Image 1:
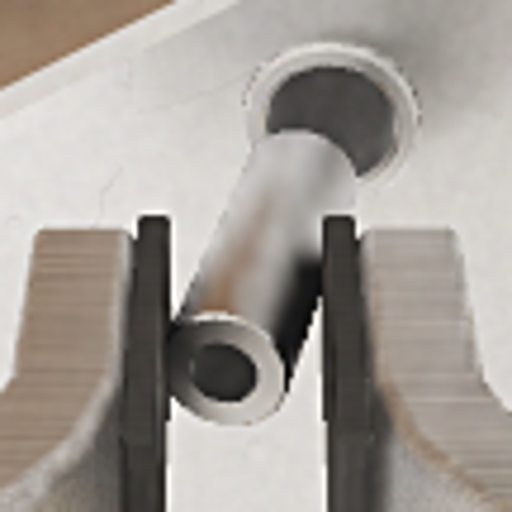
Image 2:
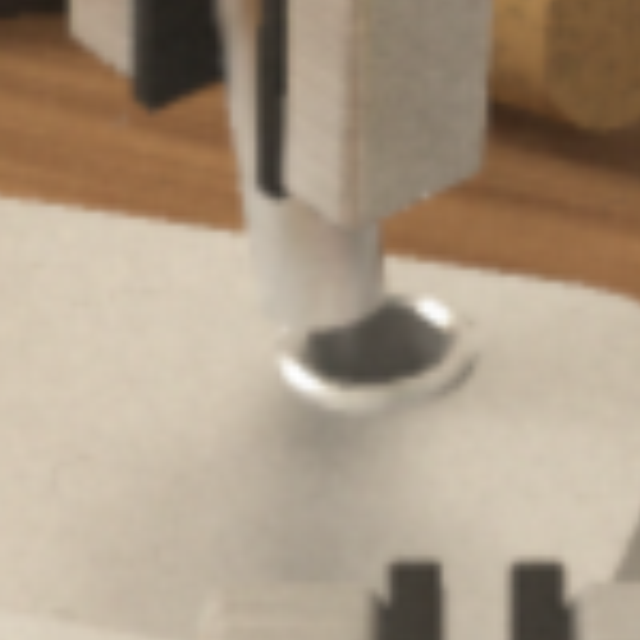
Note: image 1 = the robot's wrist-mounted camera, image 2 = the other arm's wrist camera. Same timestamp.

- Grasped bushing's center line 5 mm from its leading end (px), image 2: x=312, y=223
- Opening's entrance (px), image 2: x=376, y=337
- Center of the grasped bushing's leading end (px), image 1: x=300, y=183
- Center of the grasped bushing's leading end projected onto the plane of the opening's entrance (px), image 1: x=303, y=160
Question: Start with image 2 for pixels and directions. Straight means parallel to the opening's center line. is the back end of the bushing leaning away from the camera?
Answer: yes
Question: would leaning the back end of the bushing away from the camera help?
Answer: no
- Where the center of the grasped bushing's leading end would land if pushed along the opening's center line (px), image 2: x=325, y=342
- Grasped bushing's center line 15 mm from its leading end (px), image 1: x=253, y=300
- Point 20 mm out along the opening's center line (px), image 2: x=363, y=50
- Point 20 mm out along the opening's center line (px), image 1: x=309, y=281
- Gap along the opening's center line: 3.3 mm
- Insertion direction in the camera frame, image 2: [0.02, 0.86, 0.50]
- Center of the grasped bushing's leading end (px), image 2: x=323, y=297
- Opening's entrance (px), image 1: x=330, y=127
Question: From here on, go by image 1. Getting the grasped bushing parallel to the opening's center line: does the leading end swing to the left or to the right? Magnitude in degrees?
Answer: 7° left
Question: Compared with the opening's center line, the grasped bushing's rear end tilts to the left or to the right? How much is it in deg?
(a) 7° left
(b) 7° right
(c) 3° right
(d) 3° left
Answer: a
